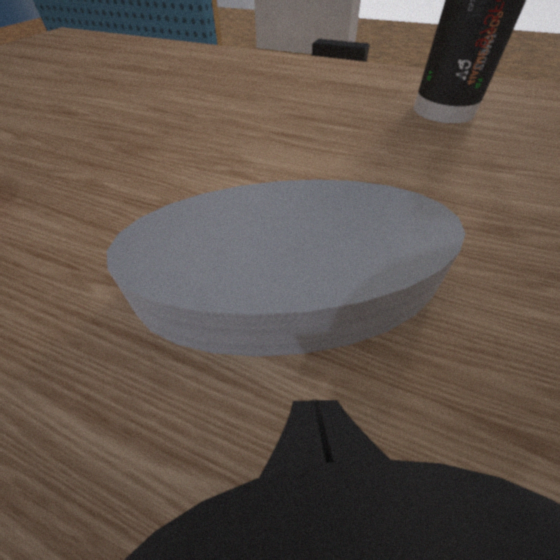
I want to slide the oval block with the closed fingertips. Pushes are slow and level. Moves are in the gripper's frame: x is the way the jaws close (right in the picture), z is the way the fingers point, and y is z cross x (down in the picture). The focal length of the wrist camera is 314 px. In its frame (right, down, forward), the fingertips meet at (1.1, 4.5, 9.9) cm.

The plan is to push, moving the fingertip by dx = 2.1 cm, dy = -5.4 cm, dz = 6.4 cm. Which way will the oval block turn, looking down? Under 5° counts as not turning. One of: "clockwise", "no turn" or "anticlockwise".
anticlockwise

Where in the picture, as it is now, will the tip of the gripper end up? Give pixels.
(345, 242)

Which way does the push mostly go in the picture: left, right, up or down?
up

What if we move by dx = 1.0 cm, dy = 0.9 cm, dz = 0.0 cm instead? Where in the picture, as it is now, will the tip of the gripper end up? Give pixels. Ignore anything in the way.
(346, 448)

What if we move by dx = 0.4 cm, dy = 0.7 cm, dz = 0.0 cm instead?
(327, 443)
